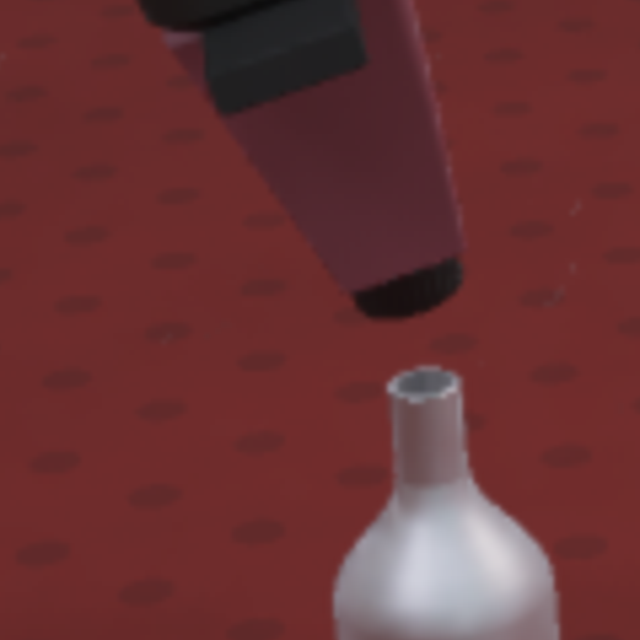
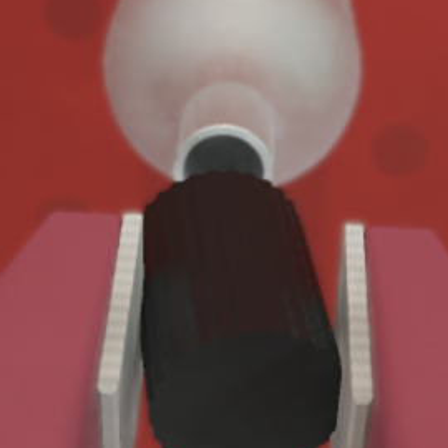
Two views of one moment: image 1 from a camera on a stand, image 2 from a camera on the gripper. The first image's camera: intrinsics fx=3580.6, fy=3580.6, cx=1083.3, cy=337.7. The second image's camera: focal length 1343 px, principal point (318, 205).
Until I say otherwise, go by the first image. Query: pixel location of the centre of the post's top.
(423, 383)

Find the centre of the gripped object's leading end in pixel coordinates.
(409, 287)

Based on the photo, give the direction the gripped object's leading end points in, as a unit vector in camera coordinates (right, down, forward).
[0.17, 0.80, 0.58]

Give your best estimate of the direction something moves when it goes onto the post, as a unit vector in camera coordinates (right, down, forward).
[0.01, 0.91, 0.41]

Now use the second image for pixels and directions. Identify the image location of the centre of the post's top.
(223, 172)

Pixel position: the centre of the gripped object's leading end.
(217, 241)

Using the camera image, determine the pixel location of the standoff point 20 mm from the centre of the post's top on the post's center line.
(216, 254)

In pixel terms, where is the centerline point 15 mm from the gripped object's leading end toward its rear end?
(237, 344)

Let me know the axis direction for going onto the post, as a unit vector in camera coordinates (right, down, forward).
[-0.03, -0.40, 0.92]

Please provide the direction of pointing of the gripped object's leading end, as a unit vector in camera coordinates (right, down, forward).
[-0.17, -0.57, 0.80]

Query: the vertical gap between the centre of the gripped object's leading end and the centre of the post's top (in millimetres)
15.7

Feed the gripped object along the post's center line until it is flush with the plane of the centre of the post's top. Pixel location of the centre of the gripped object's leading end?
(223, 179)

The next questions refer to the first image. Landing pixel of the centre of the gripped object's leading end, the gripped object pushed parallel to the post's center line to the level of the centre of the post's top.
(418, 383)

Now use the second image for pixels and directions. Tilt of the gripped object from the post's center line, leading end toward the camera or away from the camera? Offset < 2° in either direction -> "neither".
Toward

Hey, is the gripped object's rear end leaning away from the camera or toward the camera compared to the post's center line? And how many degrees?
11.1° away

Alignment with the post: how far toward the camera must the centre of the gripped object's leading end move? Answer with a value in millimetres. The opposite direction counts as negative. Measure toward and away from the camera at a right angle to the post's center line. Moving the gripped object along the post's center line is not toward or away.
0.7

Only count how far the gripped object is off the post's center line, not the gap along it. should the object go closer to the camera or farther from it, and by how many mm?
closer to the camera, 0.7 mm

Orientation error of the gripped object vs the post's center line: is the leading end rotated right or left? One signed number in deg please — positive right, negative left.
-9.5

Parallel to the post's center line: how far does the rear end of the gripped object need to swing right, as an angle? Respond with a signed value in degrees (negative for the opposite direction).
-9.5

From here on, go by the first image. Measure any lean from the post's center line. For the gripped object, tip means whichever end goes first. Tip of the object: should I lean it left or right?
Left.

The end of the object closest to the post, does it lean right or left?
It leans right.
